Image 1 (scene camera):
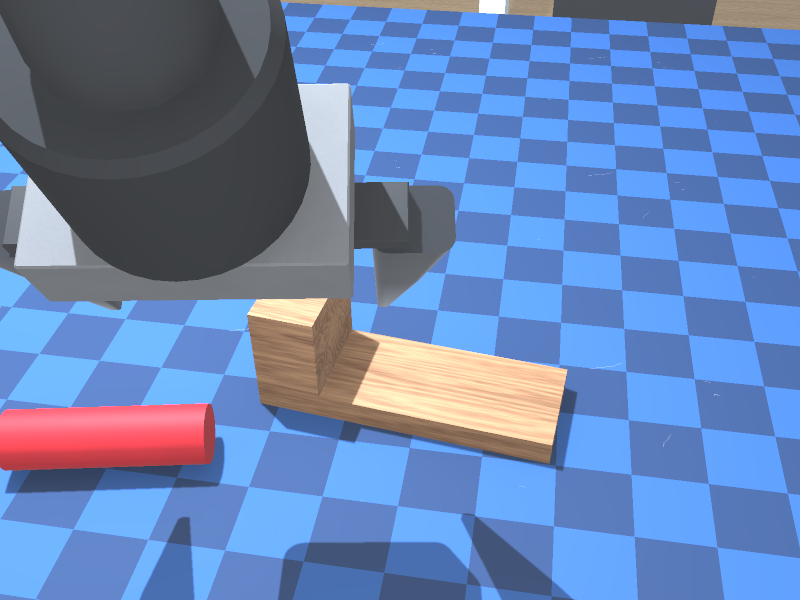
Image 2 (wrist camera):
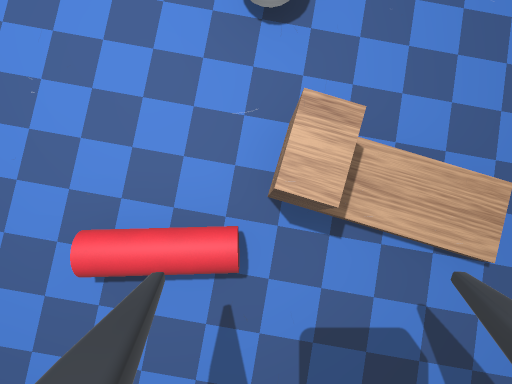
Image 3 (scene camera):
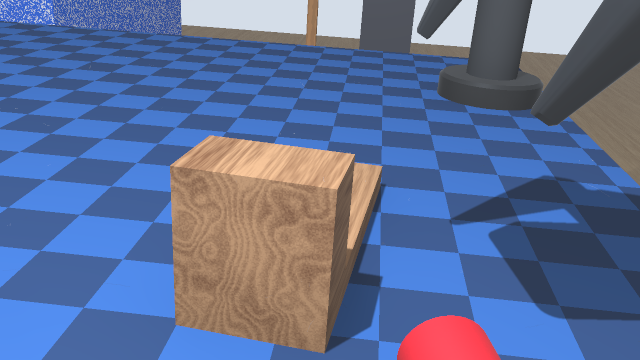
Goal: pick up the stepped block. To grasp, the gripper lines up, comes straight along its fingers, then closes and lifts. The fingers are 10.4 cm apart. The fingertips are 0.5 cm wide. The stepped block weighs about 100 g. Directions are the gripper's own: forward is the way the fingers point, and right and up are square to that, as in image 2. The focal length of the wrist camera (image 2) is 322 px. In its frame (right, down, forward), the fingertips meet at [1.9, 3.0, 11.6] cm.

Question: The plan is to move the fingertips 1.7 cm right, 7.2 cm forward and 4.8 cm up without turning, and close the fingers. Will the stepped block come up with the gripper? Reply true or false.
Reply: true
